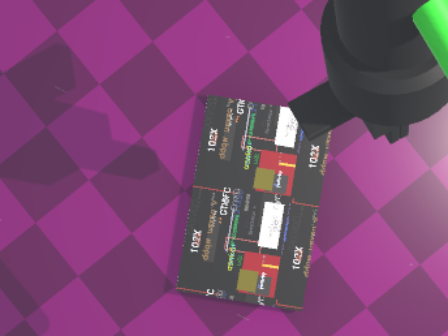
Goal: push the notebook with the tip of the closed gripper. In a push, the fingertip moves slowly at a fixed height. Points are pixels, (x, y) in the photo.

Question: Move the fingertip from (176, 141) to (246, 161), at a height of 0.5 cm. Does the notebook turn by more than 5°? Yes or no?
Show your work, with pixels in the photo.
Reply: In the photo, it goes mostly right.
The center of mass is at (254, 202).
The push's line passes above the center of mass.
Pushing right, above the center of mass, turns it clockwise.
Answer: Yes
